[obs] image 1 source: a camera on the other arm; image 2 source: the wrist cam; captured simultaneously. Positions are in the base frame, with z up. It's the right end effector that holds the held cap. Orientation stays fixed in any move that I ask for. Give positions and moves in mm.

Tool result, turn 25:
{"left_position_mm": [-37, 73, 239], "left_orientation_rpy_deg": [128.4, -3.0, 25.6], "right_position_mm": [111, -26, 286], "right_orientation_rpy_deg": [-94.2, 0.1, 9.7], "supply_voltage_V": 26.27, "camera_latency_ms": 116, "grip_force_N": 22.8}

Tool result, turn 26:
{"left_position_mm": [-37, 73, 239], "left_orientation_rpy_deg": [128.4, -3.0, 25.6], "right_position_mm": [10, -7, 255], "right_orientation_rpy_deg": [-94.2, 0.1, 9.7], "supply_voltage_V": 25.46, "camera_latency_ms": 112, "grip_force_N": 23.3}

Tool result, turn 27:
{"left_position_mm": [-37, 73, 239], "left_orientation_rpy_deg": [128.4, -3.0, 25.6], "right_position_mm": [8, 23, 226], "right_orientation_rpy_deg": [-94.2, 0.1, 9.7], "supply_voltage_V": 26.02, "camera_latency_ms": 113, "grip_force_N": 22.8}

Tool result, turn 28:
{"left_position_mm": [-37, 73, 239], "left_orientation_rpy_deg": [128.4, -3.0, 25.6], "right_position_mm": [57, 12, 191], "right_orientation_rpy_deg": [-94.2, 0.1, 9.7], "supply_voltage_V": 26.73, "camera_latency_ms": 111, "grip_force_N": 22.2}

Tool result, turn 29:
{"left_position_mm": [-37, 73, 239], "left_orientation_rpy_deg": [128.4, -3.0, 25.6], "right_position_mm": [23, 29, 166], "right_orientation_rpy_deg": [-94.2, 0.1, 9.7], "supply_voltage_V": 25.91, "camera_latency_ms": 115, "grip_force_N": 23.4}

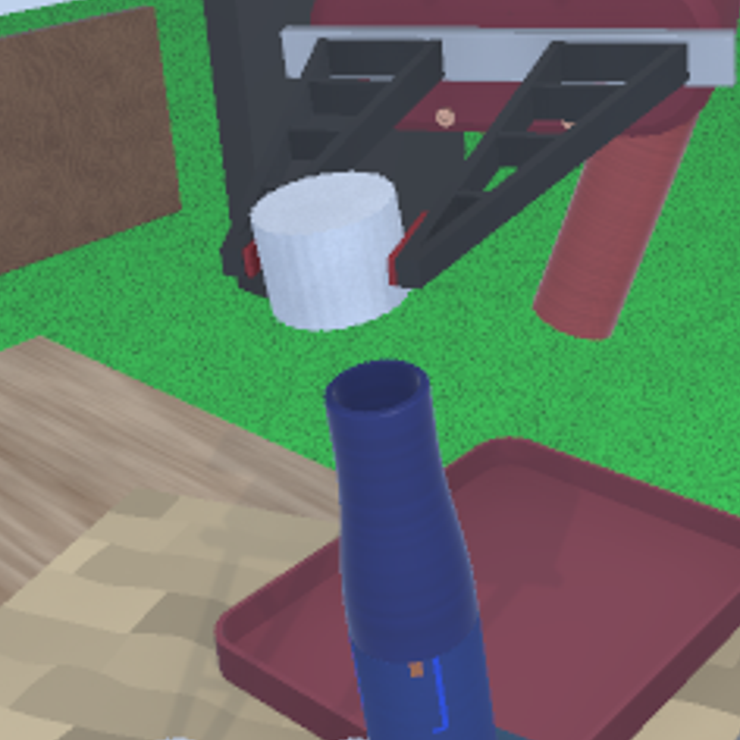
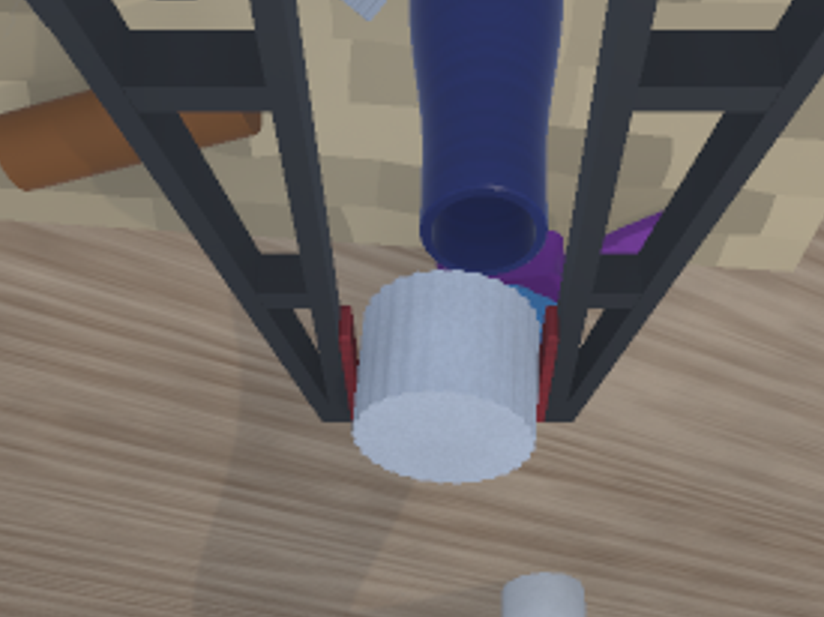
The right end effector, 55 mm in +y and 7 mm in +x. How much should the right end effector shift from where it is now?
[7, 55, 0]

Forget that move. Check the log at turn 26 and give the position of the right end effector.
[10, -7, 255]
